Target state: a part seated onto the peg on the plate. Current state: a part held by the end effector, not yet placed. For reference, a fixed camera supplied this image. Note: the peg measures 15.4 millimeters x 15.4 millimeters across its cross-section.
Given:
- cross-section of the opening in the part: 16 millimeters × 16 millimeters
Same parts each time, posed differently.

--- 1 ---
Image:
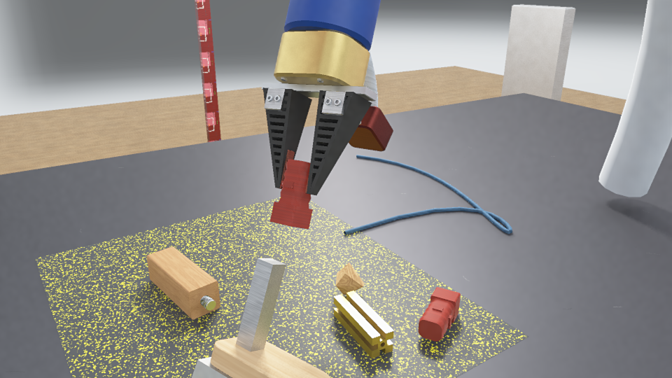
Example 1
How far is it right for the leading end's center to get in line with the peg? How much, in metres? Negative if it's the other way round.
-0.006
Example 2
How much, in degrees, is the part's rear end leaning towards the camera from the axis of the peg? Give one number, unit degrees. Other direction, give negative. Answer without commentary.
-5
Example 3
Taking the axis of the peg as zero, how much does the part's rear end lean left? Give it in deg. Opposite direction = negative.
3
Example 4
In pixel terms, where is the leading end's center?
[289, 225]

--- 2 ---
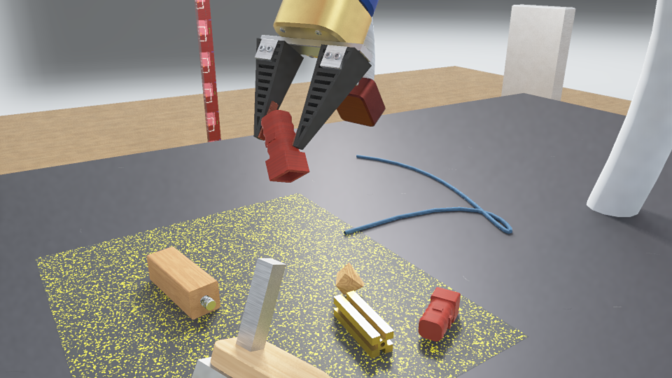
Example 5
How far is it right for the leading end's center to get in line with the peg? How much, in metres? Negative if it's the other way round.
0.003
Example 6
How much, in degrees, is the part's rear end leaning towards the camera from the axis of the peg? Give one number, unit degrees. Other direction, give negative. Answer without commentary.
-22
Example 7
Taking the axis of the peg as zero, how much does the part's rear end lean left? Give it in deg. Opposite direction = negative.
26
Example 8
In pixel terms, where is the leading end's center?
[289, 176]

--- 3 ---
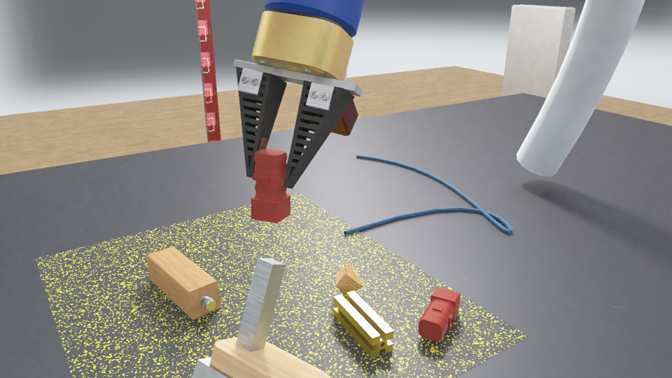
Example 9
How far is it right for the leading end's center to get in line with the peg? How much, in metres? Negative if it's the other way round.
0.009
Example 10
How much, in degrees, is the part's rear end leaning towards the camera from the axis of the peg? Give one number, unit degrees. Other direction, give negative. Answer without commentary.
14
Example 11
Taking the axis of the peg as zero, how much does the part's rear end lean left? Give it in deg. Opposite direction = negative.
14
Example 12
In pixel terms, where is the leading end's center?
[271, 216]

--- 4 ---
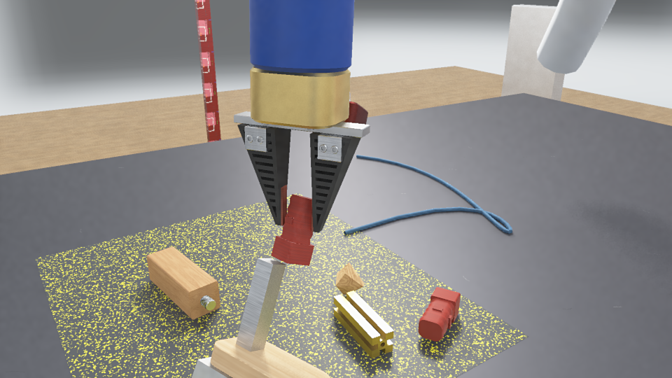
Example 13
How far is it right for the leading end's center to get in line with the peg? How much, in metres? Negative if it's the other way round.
-0.013
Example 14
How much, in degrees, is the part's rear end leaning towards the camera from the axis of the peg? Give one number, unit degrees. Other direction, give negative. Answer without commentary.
-1
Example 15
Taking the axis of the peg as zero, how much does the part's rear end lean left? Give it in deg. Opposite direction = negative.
0
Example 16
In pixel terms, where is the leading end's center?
[290, 260]

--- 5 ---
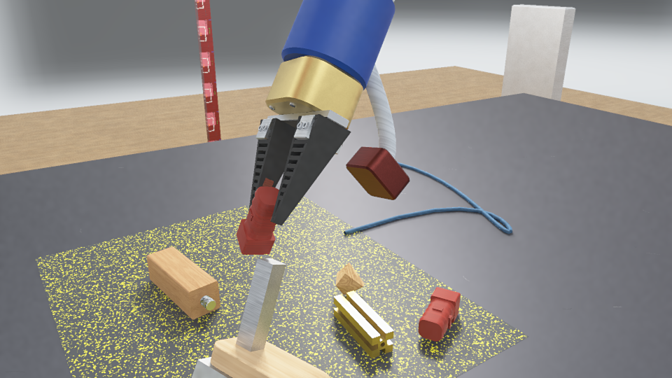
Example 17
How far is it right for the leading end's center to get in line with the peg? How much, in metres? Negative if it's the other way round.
0.017
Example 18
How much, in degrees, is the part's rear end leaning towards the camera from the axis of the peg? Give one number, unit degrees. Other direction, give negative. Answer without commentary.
33
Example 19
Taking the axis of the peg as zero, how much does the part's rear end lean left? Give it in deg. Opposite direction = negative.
-5
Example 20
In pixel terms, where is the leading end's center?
[252, 244]

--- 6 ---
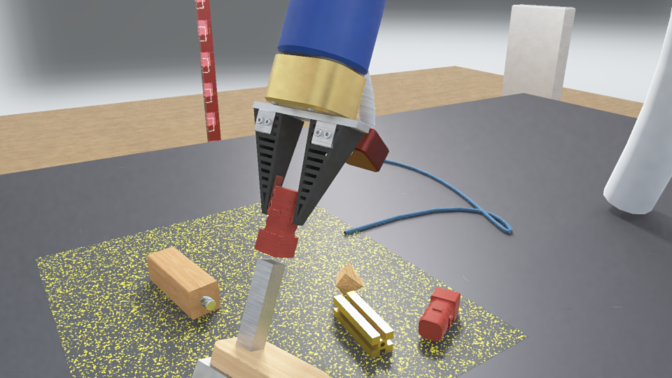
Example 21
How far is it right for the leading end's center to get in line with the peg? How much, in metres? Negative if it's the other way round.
0.000
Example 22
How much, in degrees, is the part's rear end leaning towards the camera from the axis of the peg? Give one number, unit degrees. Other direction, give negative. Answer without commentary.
0
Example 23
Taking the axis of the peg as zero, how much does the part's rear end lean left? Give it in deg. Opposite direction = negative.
0
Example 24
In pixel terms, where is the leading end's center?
[274, 253]

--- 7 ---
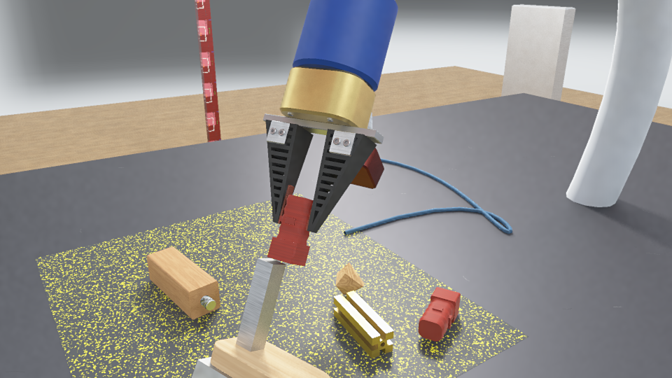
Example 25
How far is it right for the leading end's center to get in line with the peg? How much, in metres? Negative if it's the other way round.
-0.010
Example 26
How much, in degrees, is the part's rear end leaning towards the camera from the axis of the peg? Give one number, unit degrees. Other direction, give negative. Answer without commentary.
-8
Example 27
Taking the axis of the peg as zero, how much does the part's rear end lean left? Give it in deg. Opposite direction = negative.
-1
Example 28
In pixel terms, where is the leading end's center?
[286, 261]

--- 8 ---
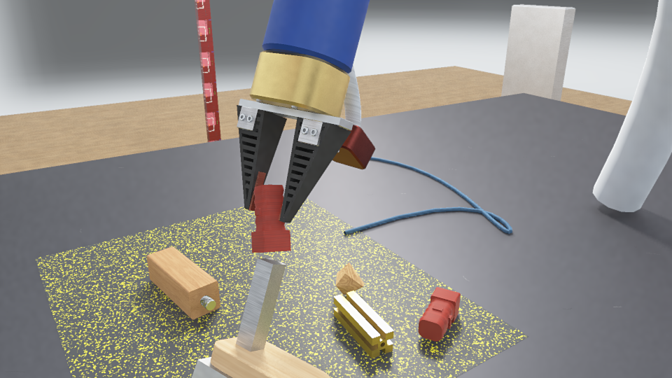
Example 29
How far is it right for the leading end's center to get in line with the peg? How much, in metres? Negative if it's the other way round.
0.002
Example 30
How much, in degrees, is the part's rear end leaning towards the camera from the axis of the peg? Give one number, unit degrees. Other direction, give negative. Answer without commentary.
-9
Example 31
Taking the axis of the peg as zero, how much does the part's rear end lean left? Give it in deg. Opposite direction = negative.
17
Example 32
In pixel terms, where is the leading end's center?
[271, 251]
